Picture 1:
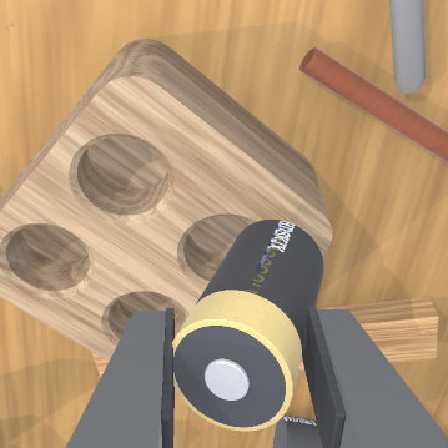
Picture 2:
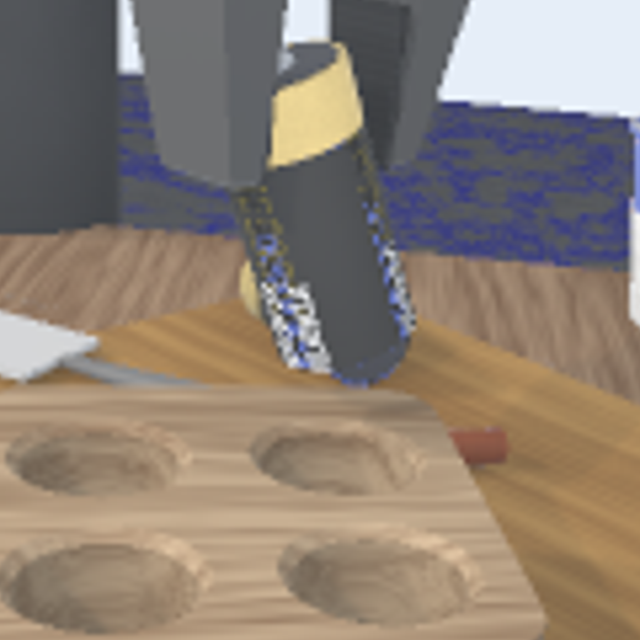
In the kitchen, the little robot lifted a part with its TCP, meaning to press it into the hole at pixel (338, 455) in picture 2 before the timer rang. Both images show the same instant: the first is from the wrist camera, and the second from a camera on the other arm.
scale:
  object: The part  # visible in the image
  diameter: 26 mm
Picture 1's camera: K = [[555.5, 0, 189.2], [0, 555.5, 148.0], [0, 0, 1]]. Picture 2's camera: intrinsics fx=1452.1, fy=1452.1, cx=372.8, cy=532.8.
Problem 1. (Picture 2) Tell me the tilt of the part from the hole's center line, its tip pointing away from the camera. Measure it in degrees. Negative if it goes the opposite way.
+7
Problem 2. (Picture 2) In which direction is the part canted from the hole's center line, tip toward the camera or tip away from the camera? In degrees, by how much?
away, 7°
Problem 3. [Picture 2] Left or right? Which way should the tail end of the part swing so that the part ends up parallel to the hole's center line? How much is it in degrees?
right, 19°
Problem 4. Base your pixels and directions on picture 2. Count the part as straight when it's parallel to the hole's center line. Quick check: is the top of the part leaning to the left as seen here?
Yes.
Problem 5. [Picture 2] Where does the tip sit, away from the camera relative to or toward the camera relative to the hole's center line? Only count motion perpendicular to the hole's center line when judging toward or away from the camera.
away
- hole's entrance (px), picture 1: (226, 255)
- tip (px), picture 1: (276, 261)
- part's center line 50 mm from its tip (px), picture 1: (227, 377)
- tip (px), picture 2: (347, 335)
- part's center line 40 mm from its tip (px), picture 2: (286, 127)
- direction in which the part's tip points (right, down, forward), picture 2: [0.24, 0.80, 0.55]
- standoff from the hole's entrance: 16.0 mm
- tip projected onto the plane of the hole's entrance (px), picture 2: (340, 415)
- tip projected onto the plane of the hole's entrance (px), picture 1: (272, 227)
